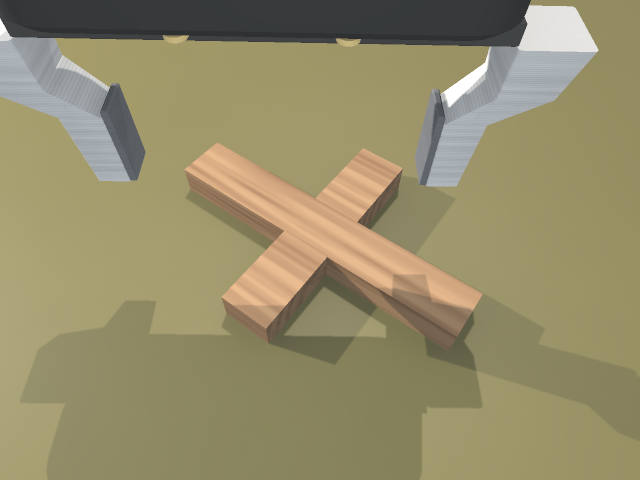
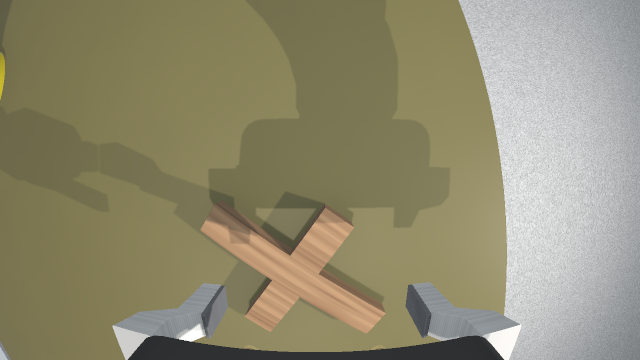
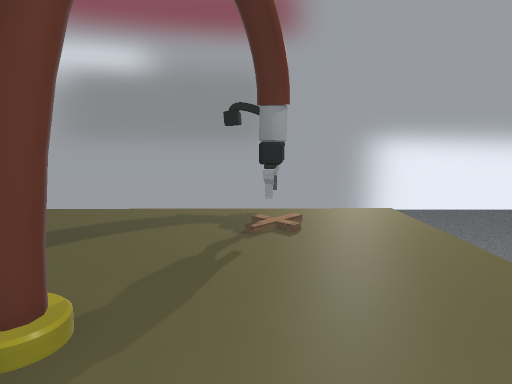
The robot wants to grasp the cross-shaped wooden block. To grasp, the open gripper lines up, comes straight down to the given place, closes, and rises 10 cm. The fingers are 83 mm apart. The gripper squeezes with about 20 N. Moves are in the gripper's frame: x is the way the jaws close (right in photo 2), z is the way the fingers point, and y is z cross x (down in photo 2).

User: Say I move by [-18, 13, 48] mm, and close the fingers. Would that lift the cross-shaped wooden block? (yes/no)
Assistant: yes

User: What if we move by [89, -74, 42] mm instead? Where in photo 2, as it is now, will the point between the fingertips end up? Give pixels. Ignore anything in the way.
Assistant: [463, 137]

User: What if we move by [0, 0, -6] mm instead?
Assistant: [316, 306]

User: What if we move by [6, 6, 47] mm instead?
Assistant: [327, 268]
